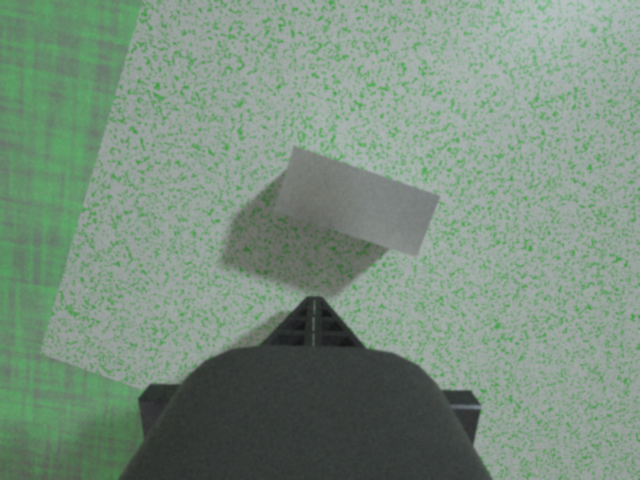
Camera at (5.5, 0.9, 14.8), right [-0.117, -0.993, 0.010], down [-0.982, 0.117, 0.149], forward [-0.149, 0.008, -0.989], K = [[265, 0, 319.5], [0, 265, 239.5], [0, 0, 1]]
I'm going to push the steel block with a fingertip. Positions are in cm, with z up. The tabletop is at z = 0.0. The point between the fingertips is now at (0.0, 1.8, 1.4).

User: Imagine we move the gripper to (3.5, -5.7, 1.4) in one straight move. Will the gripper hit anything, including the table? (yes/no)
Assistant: yes

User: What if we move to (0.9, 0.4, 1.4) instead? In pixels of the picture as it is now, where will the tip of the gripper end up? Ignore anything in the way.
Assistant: (337, 285)

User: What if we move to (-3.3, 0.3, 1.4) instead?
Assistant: (347, 359)

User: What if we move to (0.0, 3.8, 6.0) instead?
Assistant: (257, 362)

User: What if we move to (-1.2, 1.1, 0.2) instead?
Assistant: (329, 315)

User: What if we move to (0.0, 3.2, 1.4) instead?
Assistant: (286, 308)
